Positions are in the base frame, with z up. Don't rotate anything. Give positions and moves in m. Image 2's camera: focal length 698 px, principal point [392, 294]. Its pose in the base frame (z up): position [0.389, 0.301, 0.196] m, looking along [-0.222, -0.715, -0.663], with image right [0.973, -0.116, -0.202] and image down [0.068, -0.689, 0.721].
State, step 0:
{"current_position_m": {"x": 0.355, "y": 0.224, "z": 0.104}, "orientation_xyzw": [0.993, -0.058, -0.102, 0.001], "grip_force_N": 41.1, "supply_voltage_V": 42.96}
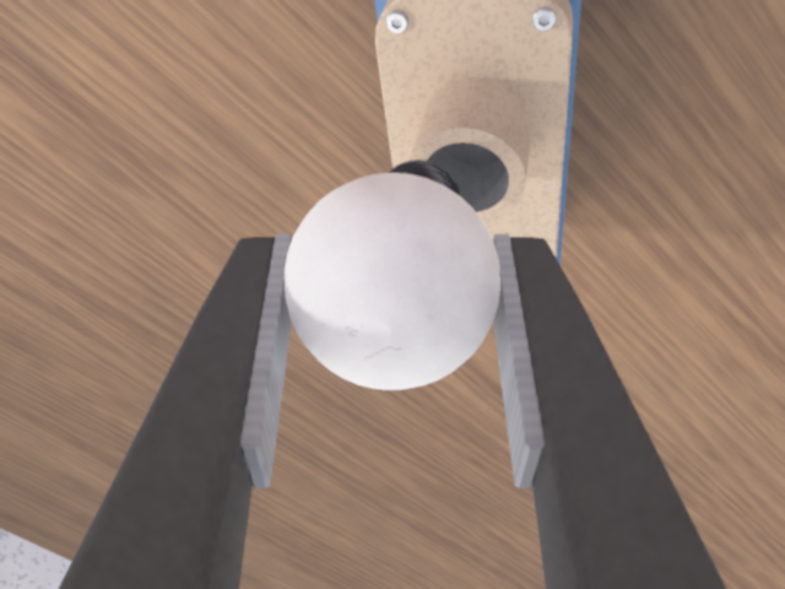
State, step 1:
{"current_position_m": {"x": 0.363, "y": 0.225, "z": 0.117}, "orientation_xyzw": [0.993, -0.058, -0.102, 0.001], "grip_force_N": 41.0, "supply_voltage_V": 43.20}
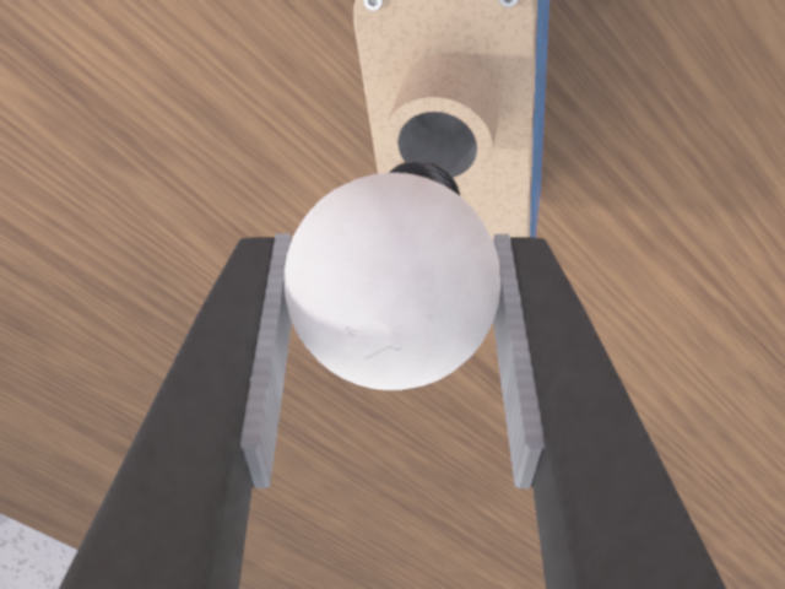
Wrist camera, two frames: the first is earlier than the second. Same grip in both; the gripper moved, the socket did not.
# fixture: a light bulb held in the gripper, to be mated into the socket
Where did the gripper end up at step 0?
{"x": 0.355, "y": 0.224, "z": 0.104}

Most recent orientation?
[0.993, -0.058, -0.102, 0.001]

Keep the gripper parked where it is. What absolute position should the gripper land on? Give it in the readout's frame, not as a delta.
{"x": 0.363, "y": 0.225, "z": 0.117}
